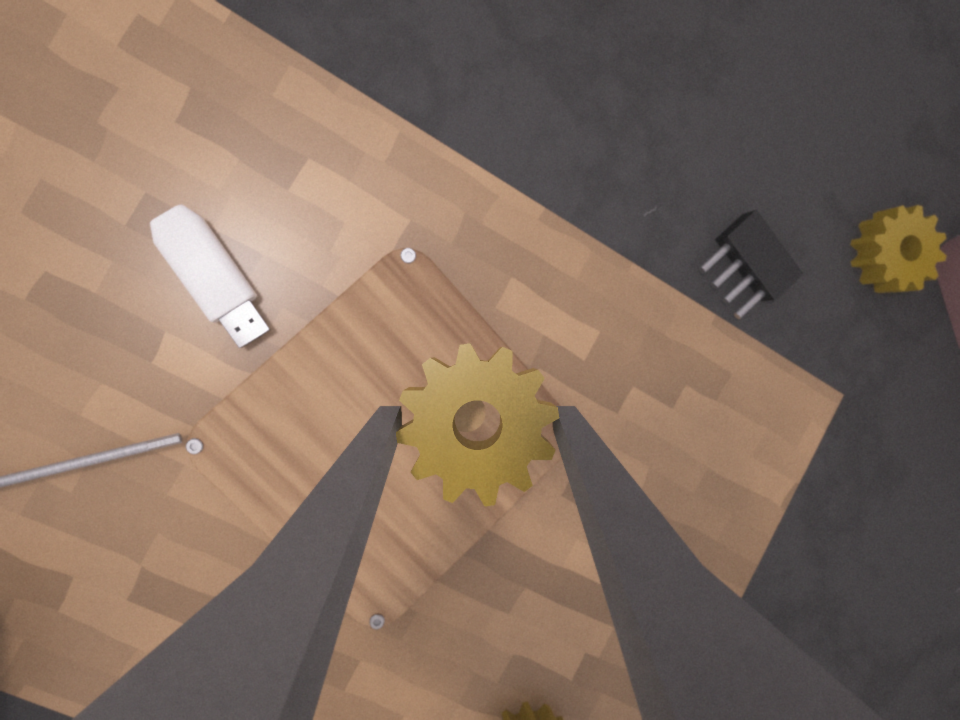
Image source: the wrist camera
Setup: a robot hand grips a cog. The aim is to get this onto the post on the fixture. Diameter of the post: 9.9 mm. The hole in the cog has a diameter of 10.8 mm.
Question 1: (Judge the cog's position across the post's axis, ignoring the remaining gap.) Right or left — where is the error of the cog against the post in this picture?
Right
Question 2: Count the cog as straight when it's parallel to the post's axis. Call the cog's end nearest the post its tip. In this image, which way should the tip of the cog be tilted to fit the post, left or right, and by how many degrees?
Left, 11 degrees
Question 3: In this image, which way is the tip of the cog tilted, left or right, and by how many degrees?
Right, 11 degrees
